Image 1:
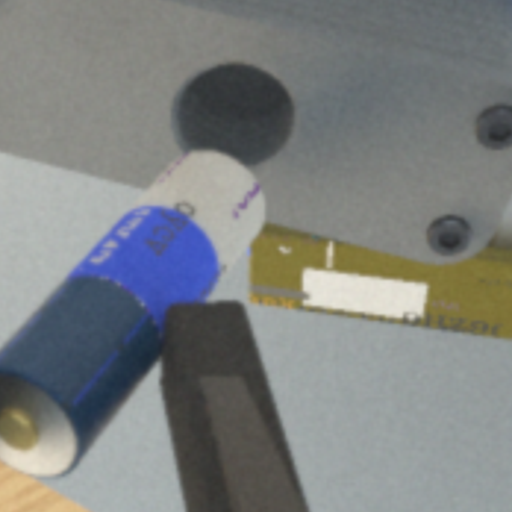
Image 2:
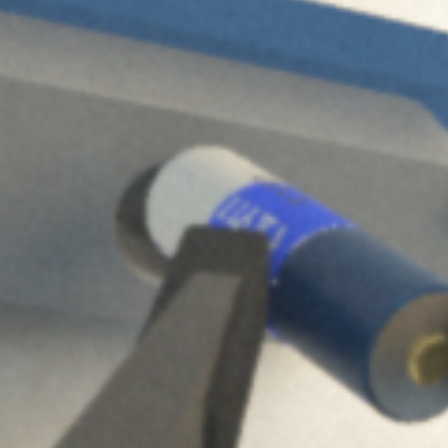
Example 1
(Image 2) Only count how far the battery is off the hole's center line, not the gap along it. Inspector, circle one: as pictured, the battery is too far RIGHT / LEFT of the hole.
Right

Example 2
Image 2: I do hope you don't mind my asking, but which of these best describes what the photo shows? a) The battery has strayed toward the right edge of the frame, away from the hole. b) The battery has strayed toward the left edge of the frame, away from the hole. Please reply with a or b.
a

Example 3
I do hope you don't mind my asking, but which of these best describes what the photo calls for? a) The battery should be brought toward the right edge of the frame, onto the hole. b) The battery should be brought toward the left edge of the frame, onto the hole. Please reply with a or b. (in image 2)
b

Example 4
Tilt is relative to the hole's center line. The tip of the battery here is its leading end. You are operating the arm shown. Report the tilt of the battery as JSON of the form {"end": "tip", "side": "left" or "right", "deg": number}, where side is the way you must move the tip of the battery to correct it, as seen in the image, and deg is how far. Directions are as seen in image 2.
{"end": "tip", "side": "right", "deg": 17}

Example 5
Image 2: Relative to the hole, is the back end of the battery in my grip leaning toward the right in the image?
Yes

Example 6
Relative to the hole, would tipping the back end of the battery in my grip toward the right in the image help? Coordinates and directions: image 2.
No

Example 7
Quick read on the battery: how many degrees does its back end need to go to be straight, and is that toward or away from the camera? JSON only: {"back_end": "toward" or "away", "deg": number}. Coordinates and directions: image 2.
{"back_end": "toward", "deg": 6}

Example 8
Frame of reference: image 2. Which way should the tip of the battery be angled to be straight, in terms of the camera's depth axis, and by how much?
Away from the camera, 6°

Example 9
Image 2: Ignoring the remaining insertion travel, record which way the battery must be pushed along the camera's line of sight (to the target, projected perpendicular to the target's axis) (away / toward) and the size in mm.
Away, 5.2 mm

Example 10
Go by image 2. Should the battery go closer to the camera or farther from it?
Farther

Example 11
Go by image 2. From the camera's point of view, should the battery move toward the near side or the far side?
Toward the far side.
